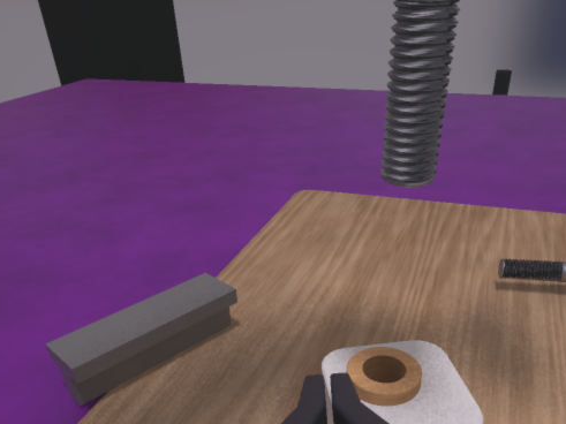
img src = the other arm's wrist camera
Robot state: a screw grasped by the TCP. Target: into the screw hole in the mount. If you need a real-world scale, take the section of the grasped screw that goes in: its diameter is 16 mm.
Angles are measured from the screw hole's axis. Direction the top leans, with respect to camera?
Toward the camera.
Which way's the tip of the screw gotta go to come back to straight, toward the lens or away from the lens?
Toward
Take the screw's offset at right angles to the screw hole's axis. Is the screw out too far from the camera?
No
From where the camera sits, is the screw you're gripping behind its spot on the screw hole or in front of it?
In front
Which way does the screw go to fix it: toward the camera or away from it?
Away from the camera, 6.1 mm.
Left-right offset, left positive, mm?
-2.1 mm
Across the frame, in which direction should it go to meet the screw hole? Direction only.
left
